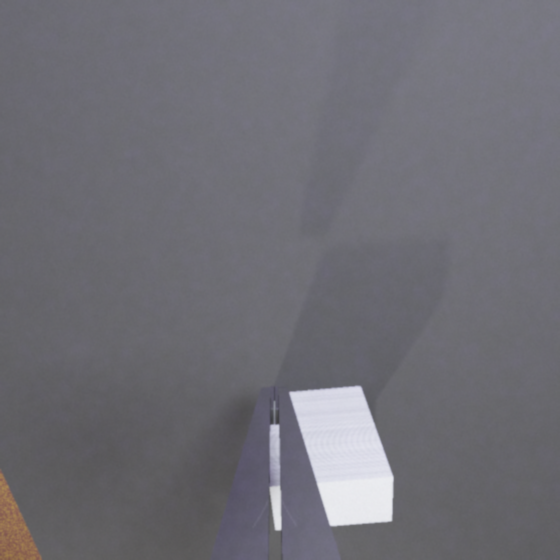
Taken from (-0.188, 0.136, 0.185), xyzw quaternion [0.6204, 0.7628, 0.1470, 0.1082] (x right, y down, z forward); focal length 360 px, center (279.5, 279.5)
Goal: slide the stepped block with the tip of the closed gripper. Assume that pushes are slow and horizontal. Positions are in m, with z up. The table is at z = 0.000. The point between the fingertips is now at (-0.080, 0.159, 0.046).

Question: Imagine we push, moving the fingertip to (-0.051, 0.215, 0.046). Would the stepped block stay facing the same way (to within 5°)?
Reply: No.
